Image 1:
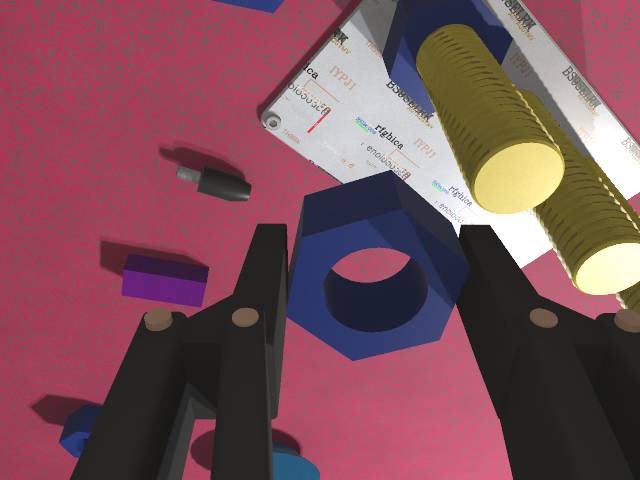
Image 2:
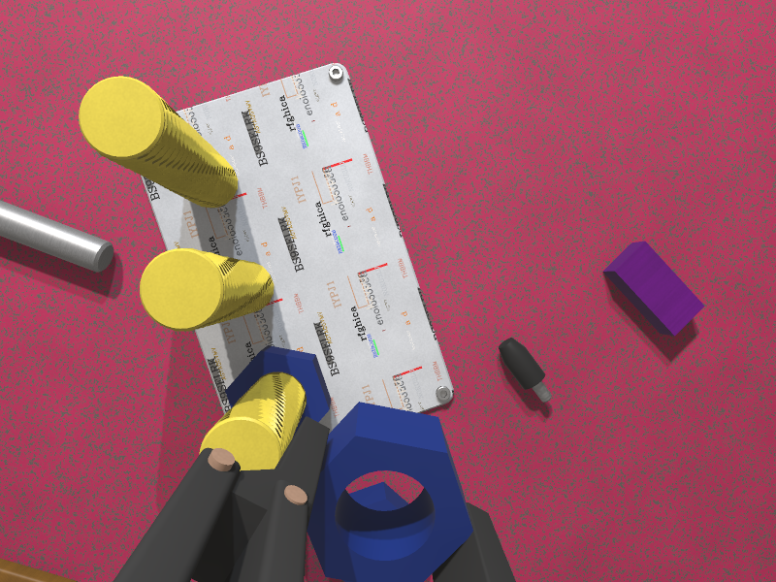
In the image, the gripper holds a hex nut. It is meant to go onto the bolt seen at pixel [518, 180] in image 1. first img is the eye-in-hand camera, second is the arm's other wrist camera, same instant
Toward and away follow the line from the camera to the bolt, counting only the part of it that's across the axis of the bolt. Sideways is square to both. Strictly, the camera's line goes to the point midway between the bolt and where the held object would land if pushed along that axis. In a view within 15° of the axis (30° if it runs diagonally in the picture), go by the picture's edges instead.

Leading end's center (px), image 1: x=368, y=245
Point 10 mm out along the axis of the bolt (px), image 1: x=532, y=205
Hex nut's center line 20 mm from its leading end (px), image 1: x=374, y=291
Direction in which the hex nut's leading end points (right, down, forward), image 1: [0.00, -0.52, 0.85]
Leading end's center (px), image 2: x=384, y=472
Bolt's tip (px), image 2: x=240, y=458
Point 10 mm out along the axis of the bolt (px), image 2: x=231, y=470
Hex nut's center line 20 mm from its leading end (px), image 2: x=385, y=515
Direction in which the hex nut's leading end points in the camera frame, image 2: [-0.01, -0.19, 0.98]
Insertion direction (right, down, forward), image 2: [-0.07, -0.01, 1.00]
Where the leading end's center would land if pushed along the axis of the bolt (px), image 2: x=383, y=467
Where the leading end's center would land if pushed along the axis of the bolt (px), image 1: x=366, y=235
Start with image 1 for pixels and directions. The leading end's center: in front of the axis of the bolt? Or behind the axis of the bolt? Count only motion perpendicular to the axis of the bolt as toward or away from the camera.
Behind
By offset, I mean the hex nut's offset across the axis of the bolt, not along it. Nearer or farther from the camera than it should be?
farther
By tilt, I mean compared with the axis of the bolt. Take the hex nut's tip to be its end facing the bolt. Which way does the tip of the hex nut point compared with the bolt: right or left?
Left
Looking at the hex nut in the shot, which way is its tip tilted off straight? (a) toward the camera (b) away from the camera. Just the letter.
b
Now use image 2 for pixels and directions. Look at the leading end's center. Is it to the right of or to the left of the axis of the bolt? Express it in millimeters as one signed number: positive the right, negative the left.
40
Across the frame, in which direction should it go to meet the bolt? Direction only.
left
